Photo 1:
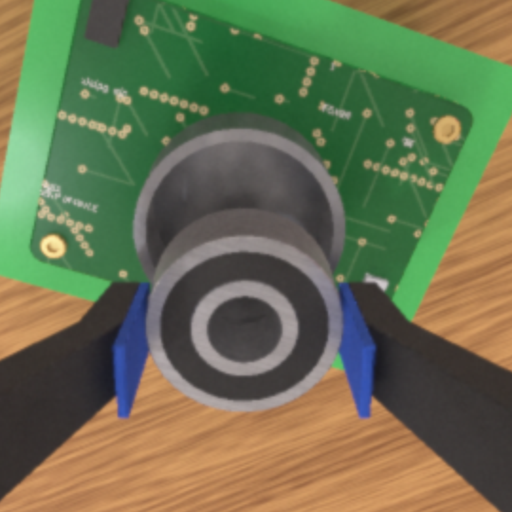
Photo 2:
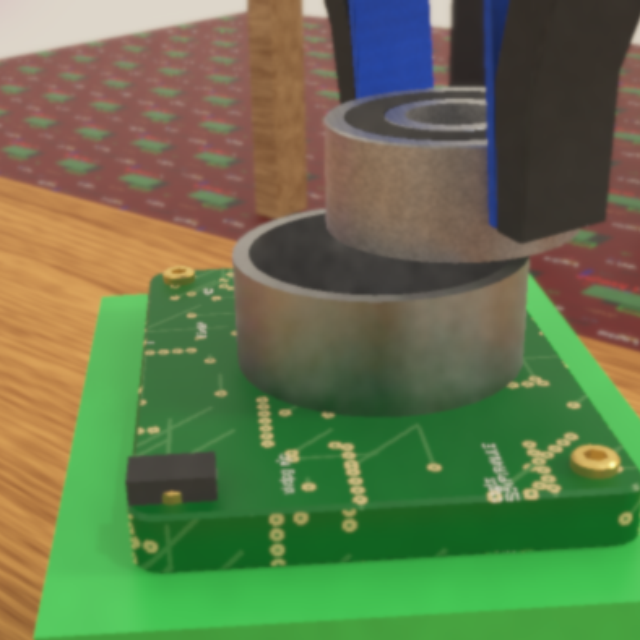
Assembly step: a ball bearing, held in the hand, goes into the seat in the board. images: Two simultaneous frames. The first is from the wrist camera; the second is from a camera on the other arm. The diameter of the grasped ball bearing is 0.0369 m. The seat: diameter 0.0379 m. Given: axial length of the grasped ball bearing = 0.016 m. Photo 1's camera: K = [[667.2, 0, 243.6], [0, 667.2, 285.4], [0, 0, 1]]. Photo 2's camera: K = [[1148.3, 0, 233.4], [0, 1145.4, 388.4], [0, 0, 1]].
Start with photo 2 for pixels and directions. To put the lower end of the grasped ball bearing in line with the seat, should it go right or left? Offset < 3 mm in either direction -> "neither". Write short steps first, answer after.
Leading end at [451, 220], seat at [378, 247]
Gap along the axis ≈ 2.0 mm
Pushed straight in, it lands at [450, 233]
Its miss has a component of 71.6 px right
Scale that way ≈ 6.92 px/mm
Offset = 71.6 / 6.92 = 10.3 mm
So: left

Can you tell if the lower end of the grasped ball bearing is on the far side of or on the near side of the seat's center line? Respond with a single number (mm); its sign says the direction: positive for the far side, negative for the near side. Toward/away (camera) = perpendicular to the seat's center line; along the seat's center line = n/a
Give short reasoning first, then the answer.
Photo 2: leading end at [451, 220], seat at [378, 247]
Photo 1: leading end at [243, 293], seat at [239, 234]
Let g be the gap along the axis, d the offset away from photo 2's camera, and s the offset to the right in photo 2
s ≈ 10.3 mm
In photo 2 it looks 3.9 mm out along the axis: 0.95 g + 0.33 d - 0.01 s = 3.9
In photo 1 it looks 0.4 mm across the axis (right is positive): 0.87 d - 0.5 s = 0.4
Solving: g = 2.0 mm, d = 6.4 mm
So: +6.4

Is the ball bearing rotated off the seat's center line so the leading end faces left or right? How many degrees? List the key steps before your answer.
Leading end at [451, 220]
10 mm back along its center line: [453, 153]
If it were straight, that would be at [453, 153]
The difference has a component of 0.0 px left
At about 7.09 px/mm, that's 0.0 / 7.09 = 0.0 mm
Its tail end leans asin(0.0 / 10) = 0° that way
So: 0°

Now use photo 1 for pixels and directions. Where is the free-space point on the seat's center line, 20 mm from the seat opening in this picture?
[241, 275]

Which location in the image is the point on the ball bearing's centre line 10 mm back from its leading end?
[244, 316]

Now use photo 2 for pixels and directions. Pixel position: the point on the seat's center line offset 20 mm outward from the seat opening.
[379, 108]

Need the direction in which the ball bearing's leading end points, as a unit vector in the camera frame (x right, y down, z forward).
[0.05, 0.90, 0.44]

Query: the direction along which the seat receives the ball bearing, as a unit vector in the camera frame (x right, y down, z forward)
[0.05, 0.90, 0.44]

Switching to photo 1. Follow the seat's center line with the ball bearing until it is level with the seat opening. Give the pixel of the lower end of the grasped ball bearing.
[243, 289]
